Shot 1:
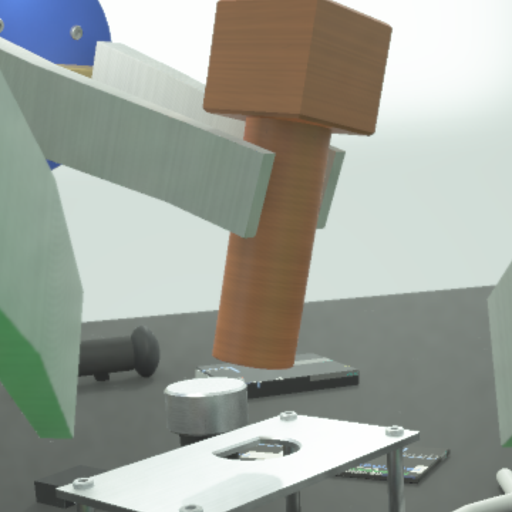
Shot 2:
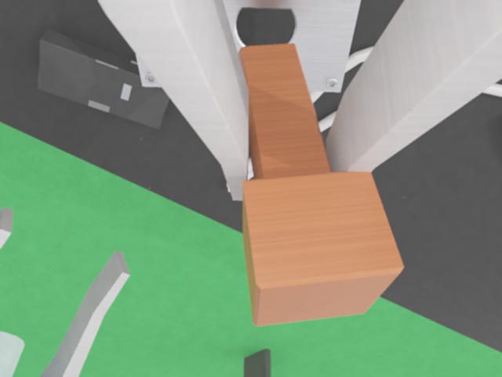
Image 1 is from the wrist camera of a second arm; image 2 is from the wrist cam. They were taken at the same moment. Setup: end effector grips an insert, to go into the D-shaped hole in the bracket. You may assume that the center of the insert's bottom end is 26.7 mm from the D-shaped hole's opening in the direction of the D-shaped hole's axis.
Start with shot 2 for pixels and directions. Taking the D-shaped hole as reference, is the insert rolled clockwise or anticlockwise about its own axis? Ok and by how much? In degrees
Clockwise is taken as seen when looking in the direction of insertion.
1° anticlockwise

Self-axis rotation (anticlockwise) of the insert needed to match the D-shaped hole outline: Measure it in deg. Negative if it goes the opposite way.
-1

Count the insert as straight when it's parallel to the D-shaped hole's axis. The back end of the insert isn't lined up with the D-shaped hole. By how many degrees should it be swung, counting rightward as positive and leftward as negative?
-8°

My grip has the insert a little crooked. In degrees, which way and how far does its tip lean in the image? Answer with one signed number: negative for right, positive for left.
8°

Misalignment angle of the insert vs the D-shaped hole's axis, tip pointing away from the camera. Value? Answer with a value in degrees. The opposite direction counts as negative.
-9

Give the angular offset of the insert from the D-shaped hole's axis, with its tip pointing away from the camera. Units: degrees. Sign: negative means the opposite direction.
-9
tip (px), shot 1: (252, 360)
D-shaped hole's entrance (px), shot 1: (256, 447)
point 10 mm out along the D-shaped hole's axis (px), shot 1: (254, 415)
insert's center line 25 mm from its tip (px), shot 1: (265, 276)
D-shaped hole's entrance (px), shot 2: (265, 27)
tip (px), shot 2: (267, 59)
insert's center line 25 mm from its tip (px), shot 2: (276, 104)
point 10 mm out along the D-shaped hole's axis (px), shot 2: (265, 38)
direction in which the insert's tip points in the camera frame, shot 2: [-0.12, -0.83, 0.54]
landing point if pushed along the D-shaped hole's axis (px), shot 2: (266, 27)
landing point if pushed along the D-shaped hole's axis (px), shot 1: (257, 447)
